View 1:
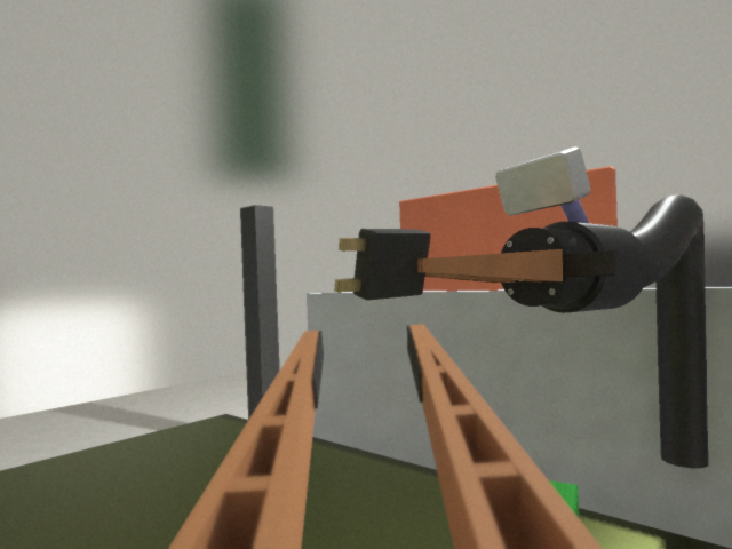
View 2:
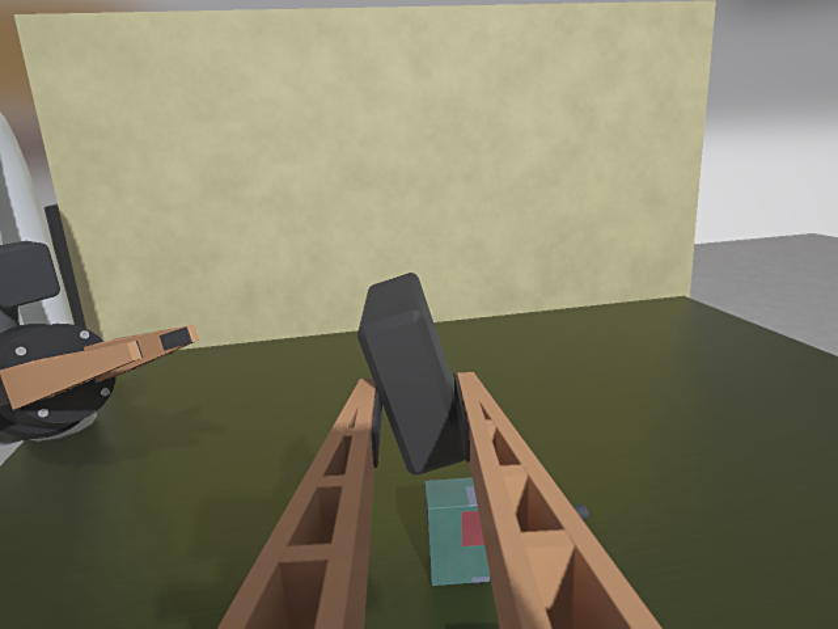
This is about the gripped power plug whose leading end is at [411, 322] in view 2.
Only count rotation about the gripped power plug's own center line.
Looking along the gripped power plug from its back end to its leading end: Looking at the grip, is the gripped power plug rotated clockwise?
no
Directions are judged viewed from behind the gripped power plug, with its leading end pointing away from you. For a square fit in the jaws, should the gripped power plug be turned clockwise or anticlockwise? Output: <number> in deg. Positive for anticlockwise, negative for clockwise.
-15
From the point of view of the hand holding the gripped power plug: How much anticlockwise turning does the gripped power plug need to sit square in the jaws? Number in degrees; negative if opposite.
-15
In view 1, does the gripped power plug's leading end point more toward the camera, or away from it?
toward
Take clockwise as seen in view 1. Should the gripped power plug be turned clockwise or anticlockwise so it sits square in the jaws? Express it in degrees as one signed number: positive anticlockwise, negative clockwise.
15
